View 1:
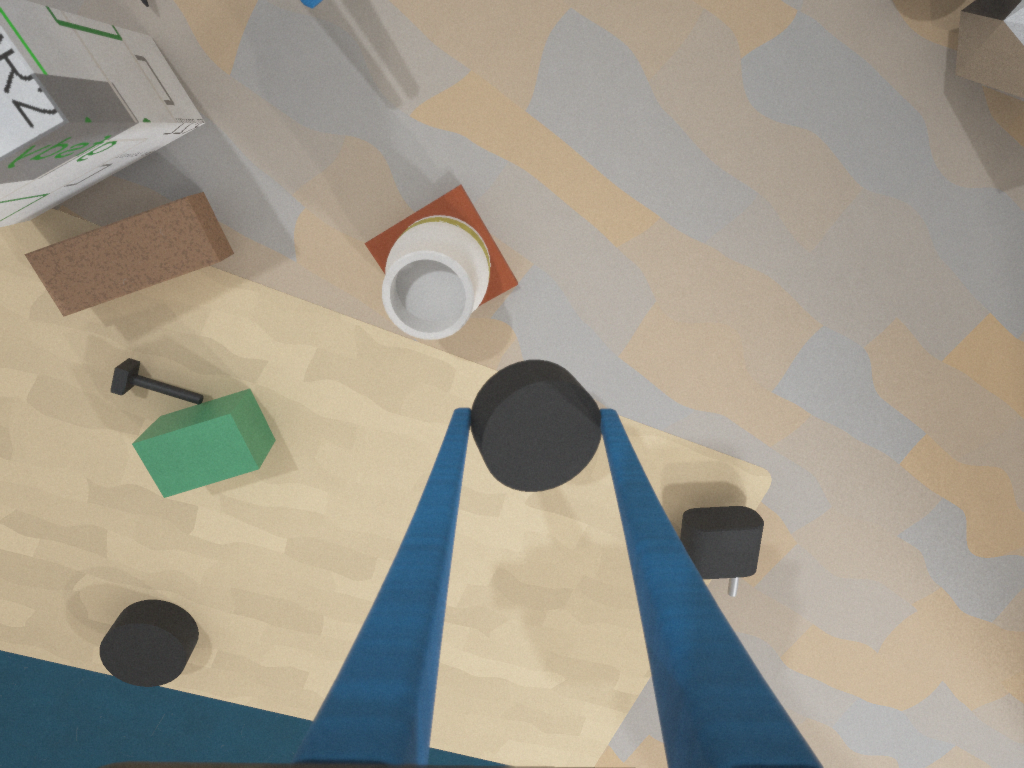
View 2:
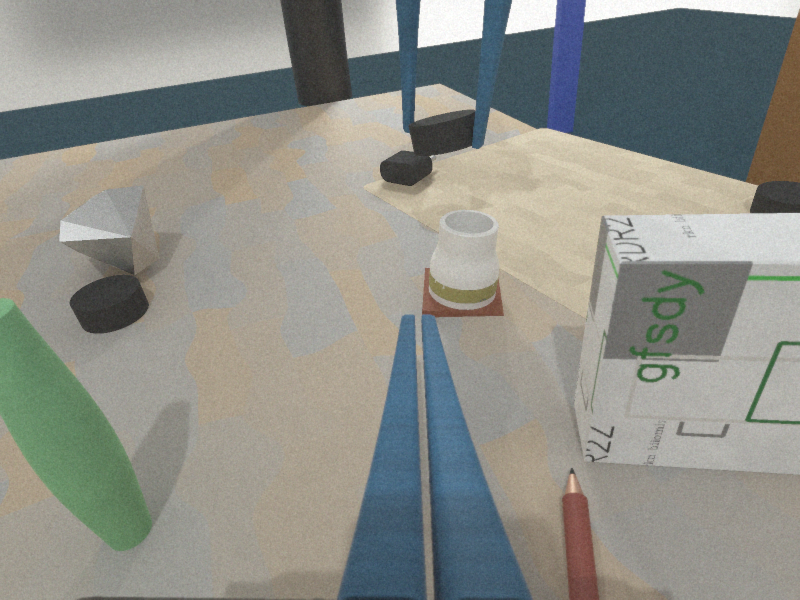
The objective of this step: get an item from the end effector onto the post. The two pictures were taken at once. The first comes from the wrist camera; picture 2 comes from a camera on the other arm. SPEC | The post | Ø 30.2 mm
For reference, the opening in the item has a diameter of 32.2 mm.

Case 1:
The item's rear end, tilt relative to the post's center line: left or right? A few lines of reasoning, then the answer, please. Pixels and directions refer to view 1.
Leading end at (527, 413)
10 mm back along its center line: (537, 429)
If it were straight, that would be at (527, 429)
The difference has a component of 9.6 px right
At about 3.35 px/mm, that's 9.6 / 3.35 = 2.9 mm
Its rear end leans asin(2.9 / 10) = 17° that way, so its leading end points left
=> Right
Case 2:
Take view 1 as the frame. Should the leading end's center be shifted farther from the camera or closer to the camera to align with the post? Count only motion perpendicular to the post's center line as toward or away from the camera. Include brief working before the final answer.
View 1: leading end at (527, 413), post at (427, 297)
View 2: leading end at (446, 147), post at (469, 222)
Let g be the gap along the axis, d the offset away from view 1's camera, and s the offset to the right in view 1
s ≈ 37.1 mm
In view 1 it looks 20.4 mm out along the axis: 0.32 g + 0.91 d - 0.25 s = 20.4
In view 2 it looks 39.8 mm out along the axis: 0.9 g + 0.36 d + 0.25 s = 39.8
Solving: g = 24.3 mm, d = 24.1 mm
=> Closer
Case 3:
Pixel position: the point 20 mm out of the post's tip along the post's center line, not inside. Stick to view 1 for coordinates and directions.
(419, 317)
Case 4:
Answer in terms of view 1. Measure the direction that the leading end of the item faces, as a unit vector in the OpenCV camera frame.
[-0.28, -0.41, 0.87]
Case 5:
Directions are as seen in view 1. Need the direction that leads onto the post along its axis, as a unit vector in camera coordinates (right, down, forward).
[0.01, -0.42, 0.91]
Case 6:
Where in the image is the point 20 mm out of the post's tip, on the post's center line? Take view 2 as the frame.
(473, 185)
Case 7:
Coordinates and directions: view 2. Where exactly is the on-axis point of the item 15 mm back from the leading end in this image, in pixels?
(441, 119)
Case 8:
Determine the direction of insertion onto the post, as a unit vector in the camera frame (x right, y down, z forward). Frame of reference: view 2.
[-0.02, 0.82, 0.57]
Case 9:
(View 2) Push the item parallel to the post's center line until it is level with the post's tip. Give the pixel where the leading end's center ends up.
(443, 187)
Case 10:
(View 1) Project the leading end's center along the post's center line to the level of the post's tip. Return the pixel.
(526, 381)
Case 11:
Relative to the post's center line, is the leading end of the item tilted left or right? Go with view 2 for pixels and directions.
Right
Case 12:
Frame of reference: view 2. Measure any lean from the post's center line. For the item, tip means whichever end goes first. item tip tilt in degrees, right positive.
15
